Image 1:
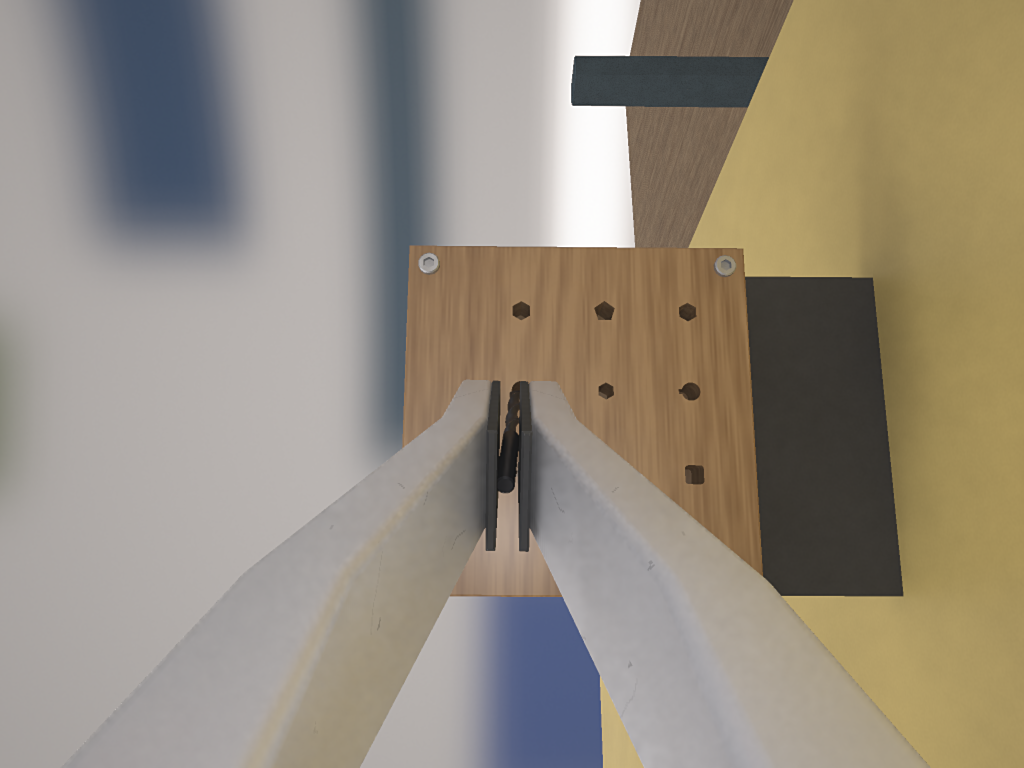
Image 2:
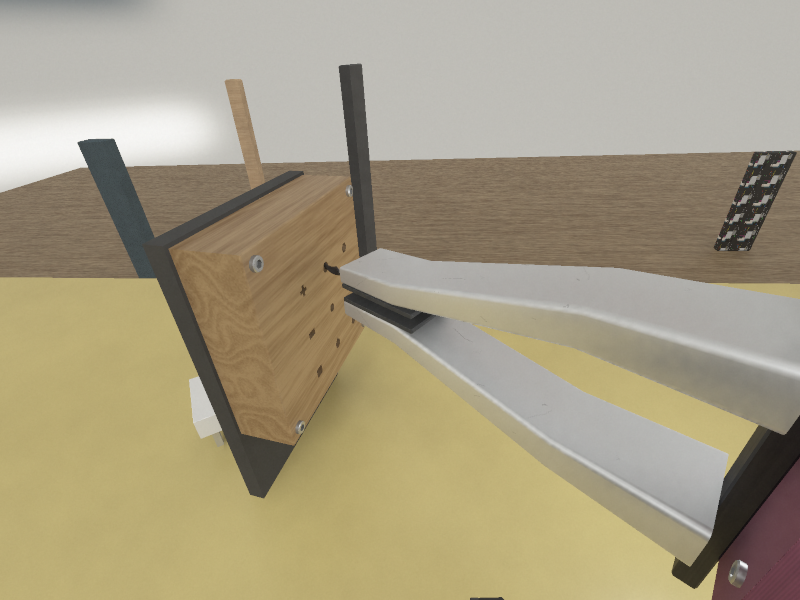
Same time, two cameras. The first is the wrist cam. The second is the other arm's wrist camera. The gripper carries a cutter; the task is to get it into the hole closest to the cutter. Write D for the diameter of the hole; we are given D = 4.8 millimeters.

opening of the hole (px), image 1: (521, 390)
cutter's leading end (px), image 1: (516, 393)
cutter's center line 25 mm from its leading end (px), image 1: (511, 432)
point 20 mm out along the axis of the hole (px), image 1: (522, 373)
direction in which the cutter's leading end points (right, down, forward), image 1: [0.05, -0.33, 0.94]
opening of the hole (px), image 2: (325, 267)
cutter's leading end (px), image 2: (325, 265)
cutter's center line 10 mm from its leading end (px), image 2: (338, 271)
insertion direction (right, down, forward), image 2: [-0.96, -0.11, 0.25]
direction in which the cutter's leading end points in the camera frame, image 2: [-0.68, -0.32, 0.66]
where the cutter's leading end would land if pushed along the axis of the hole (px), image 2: (324, 265)
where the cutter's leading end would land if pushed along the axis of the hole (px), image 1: (516, 393)
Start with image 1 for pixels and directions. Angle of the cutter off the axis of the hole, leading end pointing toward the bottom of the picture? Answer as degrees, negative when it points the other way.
-31
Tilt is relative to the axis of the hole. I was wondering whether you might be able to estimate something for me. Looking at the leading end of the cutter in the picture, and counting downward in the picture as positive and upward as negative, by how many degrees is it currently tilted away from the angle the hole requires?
-31°
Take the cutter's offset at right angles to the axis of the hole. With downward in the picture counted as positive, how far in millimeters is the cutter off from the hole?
+0.9 mm
